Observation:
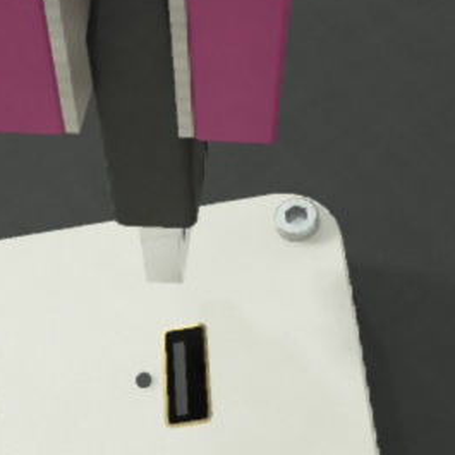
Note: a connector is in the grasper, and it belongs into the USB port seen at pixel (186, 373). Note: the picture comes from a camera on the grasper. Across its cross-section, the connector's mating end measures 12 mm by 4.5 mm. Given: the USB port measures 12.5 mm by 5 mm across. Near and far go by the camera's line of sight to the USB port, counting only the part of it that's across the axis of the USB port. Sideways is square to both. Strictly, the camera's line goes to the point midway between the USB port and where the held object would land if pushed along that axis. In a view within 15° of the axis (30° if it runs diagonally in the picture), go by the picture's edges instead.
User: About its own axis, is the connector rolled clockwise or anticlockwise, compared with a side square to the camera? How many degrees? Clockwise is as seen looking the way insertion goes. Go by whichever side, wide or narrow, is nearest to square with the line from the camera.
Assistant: 12° clockwise
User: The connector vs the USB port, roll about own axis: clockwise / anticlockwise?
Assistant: clockwise
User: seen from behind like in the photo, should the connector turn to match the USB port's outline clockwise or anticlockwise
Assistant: anticlockwise
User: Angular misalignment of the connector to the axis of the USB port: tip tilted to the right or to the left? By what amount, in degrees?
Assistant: 10° left
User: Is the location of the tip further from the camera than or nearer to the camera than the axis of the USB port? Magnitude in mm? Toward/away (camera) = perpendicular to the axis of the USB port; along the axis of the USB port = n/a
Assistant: 10 mm further
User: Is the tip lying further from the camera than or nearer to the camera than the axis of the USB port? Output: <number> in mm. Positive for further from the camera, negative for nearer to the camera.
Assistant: 10
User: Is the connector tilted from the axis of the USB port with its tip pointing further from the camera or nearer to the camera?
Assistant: nearer
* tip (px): (171, 243)
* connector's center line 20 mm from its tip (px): (158, 129)
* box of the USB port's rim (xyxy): [164, 325, 209, 425]
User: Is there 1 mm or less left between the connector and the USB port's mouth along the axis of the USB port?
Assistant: no
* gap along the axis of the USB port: 12 mm
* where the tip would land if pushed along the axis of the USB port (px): (190, 291)
